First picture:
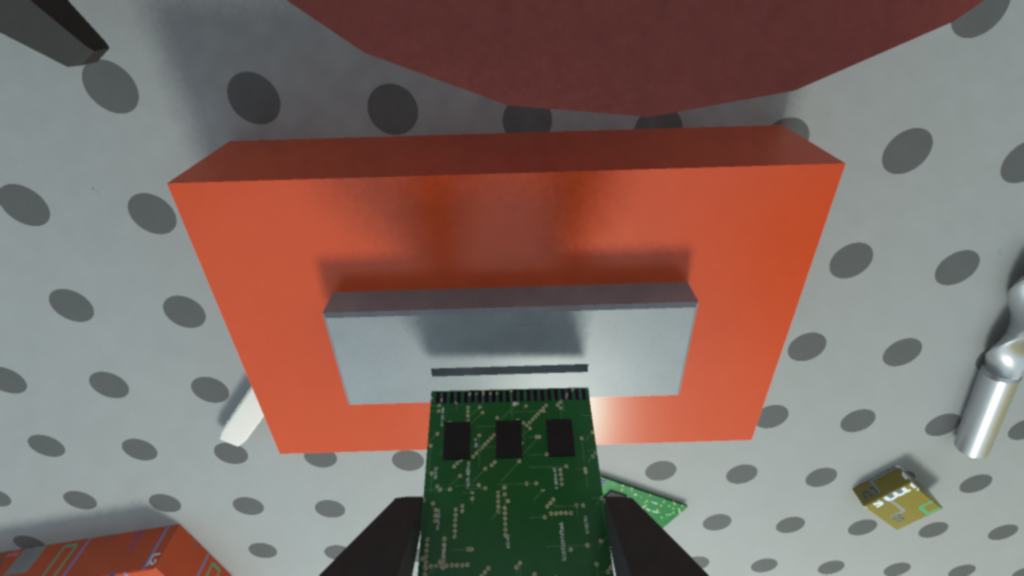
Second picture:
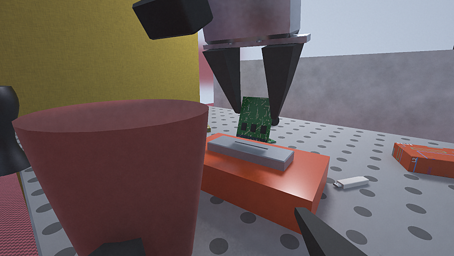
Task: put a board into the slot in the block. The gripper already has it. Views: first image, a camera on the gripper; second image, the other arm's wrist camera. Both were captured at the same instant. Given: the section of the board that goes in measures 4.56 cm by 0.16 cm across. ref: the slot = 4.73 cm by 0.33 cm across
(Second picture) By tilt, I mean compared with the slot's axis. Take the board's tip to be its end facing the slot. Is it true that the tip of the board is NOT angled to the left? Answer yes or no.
no

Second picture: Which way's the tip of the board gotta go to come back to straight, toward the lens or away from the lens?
Away

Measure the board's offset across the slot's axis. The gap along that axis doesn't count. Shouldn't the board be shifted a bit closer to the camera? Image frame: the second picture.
Yes

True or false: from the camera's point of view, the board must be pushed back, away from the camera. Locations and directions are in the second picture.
False
